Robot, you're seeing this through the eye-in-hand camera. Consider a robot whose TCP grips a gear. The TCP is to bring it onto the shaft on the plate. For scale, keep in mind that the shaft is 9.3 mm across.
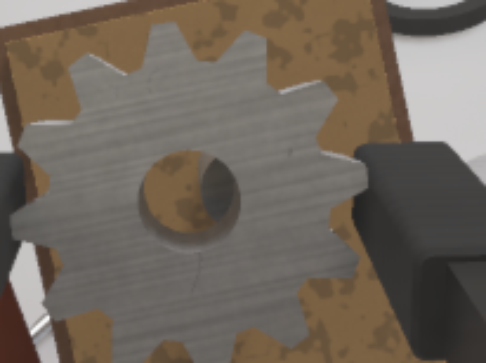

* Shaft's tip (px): x=242, y=189
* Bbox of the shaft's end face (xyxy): [200, 148, 284, 231]
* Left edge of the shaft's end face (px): x=200, y=189
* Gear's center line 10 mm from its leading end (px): x=189, y=196
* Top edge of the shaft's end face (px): x=242, y=148
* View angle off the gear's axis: 5.2°
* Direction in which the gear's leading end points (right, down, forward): [0.00, -0.03, 1.00]

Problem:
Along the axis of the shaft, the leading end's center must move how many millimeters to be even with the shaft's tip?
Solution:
Can't tell exactly when looking along the axis: roughly 0 to 6 mm. A look from the side would settle it.
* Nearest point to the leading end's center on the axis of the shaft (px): x=243, y=192
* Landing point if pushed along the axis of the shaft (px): x=189, y=185
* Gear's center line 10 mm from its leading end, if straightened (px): x=189, y=196

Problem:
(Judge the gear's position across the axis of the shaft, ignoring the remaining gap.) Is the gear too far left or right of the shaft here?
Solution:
left

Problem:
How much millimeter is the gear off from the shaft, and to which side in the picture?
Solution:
5.9 mm to the left

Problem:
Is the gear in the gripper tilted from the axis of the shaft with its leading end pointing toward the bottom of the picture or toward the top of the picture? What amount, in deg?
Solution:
0.0°

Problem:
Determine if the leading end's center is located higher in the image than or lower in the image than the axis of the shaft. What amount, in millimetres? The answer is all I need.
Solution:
Higher, 0.5 mm

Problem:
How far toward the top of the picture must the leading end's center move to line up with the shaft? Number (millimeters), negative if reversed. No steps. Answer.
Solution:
-0.5
